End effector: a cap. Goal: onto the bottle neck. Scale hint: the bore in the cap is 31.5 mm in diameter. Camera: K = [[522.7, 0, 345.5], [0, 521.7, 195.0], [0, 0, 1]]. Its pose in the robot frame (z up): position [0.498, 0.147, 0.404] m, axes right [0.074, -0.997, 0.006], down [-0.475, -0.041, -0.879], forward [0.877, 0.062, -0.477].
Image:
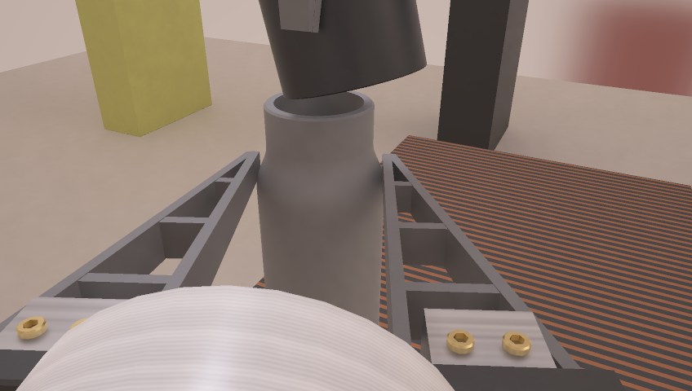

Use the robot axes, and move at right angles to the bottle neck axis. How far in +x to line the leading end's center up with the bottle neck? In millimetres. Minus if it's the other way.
12

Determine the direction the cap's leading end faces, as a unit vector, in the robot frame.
[-0.15, -0.24, -0.96]

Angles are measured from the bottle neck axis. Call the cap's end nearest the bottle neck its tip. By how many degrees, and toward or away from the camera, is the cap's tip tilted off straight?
9 degrees, toward the camera.

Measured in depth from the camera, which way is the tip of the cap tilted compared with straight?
Toward the camera

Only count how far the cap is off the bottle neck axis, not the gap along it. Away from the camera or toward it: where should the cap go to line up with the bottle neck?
Away from it

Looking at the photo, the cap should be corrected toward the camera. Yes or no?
No

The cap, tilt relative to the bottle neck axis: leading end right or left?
Right

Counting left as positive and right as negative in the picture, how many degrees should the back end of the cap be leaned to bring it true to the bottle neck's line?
-13°

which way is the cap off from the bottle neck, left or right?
right

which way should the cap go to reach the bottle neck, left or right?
left

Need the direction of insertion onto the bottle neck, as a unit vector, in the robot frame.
[-0.03, -0.01, -1.00]

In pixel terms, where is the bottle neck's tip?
[319, 101]

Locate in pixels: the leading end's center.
[354, 80]

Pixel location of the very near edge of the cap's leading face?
[355, 90]

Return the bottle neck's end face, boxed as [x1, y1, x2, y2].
[265, 87, 371, 118]

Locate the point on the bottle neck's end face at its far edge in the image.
[320, 87]

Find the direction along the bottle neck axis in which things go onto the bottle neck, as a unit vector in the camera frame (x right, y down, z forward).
[0.00, 0.89, 0.45]

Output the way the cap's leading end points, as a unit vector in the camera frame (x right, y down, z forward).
[0.22, 0.92, 0.31]

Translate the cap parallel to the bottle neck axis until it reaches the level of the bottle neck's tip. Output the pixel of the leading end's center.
[354, 116]

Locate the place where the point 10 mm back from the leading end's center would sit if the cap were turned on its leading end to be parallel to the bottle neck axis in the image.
[355, 39]
